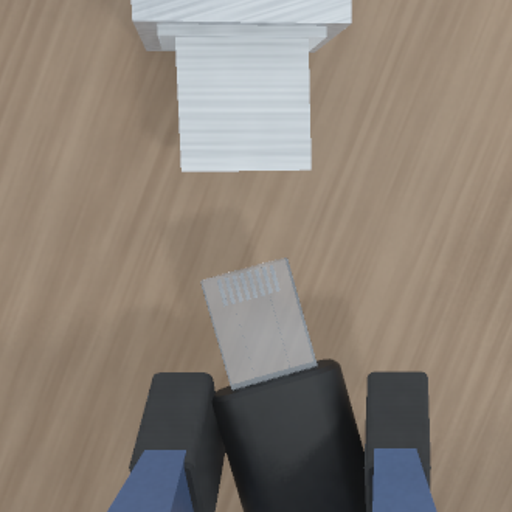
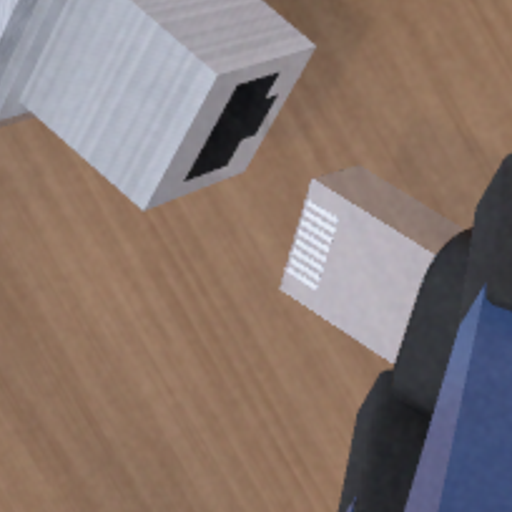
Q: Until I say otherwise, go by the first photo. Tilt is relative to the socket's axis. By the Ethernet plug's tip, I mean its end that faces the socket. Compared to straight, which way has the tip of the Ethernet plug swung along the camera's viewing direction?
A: Away from the camera
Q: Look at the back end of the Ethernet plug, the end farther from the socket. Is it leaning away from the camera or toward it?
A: Toward it
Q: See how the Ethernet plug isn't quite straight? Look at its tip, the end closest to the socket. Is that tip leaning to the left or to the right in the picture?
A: Left
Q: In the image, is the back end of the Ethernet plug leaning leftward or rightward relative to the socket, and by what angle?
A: Rightward, 13.8°
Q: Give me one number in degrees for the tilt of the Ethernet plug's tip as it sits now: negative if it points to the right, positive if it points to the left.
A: +13.8°
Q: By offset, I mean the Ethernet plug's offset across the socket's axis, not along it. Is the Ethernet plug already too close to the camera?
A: Yes
